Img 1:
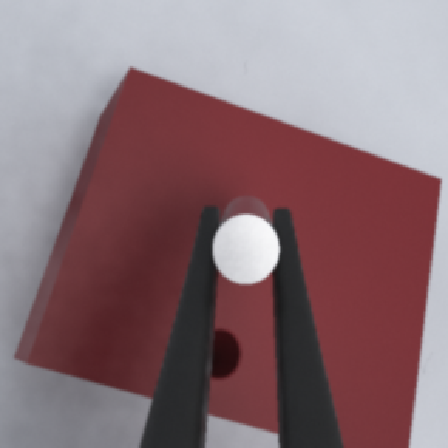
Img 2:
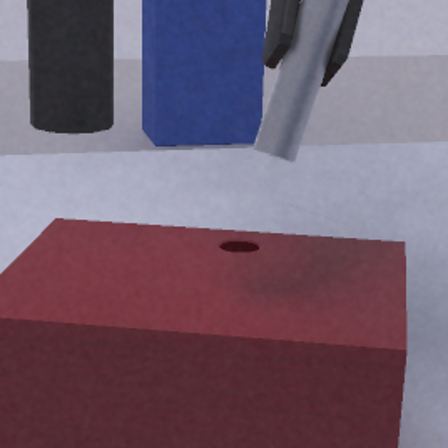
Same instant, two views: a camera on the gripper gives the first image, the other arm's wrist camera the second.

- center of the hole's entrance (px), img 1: (219, 353)
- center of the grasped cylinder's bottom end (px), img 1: (246, 219)
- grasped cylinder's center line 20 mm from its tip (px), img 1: (246, 229)
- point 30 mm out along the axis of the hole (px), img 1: (264, 356)
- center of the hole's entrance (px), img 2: (239, 245)
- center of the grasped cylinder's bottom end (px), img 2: (273, 156)
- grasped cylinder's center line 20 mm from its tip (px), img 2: (302, 67)
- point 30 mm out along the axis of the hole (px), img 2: (243, 126)
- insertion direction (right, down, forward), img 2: [-0.03, 0.93, 0.37]
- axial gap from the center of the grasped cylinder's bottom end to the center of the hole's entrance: 29.0 mm
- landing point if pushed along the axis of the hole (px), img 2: (268, 280)
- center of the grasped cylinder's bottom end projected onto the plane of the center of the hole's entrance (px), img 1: (208, 235)
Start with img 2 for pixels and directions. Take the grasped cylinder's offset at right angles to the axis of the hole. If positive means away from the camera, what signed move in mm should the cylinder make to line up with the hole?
+24.8 mm
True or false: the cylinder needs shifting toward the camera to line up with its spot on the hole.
False
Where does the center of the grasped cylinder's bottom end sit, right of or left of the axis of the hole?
right
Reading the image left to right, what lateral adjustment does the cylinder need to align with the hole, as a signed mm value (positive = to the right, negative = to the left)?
-7.1 mm
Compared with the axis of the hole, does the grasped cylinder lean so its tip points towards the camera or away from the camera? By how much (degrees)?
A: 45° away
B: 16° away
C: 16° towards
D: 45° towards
C
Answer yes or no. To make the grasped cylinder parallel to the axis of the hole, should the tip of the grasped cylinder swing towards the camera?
no
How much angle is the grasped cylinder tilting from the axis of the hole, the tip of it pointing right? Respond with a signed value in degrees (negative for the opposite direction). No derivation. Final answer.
-16
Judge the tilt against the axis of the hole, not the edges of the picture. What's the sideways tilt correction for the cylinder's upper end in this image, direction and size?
Left, 16°
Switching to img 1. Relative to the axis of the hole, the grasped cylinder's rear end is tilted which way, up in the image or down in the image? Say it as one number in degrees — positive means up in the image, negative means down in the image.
-9
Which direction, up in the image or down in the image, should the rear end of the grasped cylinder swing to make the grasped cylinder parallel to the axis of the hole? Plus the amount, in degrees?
9° up
